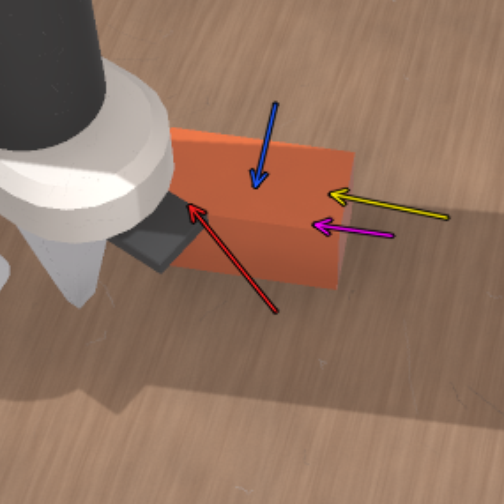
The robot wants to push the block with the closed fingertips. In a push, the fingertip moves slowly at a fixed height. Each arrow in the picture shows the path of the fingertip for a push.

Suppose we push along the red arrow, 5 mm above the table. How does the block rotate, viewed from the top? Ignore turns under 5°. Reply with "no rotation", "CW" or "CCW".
CW
